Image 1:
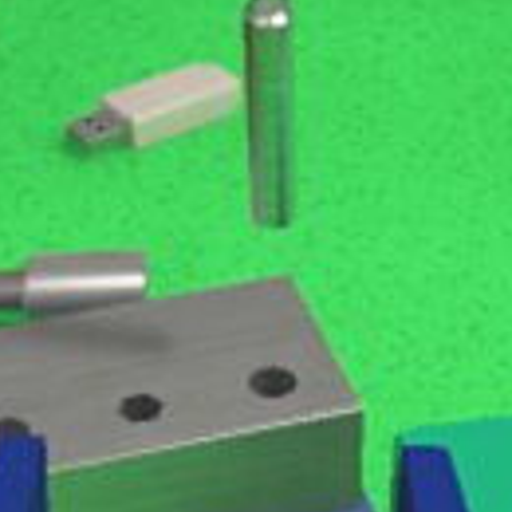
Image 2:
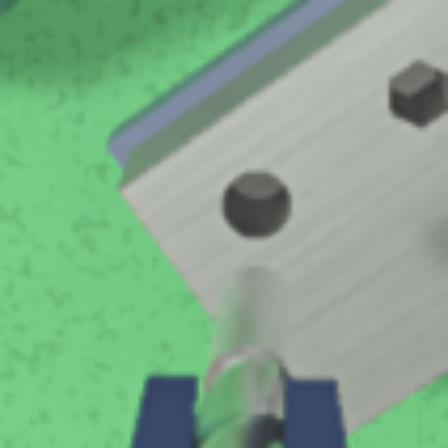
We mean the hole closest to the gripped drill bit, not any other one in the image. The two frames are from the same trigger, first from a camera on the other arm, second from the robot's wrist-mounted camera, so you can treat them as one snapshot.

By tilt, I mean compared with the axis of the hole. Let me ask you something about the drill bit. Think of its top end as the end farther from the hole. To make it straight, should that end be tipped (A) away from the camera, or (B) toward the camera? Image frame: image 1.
A

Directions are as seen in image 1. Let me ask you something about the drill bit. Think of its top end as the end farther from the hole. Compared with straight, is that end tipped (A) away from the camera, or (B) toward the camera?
B

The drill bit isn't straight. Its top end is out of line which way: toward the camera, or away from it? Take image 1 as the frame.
toward

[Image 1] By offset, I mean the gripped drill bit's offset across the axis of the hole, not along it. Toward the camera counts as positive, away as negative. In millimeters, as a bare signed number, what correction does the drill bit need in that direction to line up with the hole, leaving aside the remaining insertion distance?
2.7

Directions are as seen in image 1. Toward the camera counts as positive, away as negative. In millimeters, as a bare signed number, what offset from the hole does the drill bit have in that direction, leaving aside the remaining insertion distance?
-2.7

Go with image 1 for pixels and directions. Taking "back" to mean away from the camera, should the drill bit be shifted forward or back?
forward
